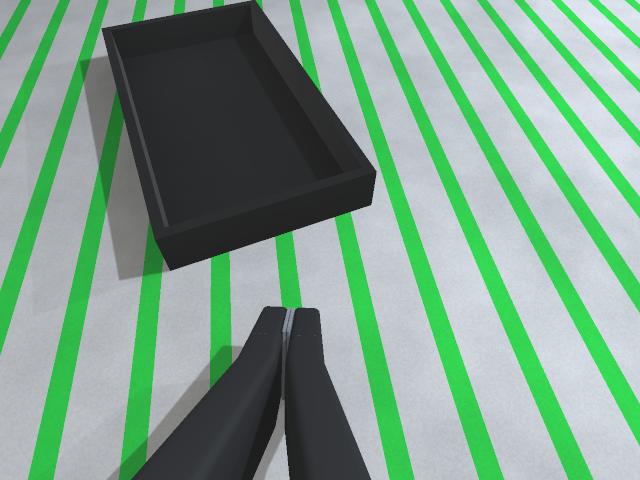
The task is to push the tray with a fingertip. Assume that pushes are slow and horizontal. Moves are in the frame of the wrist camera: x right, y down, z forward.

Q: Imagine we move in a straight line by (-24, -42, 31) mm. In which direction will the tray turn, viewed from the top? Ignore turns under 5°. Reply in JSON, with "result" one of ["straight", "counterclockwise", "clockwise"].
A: {"result": "straight"}

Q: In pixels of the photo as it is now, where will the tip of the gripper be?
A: (231, 207)
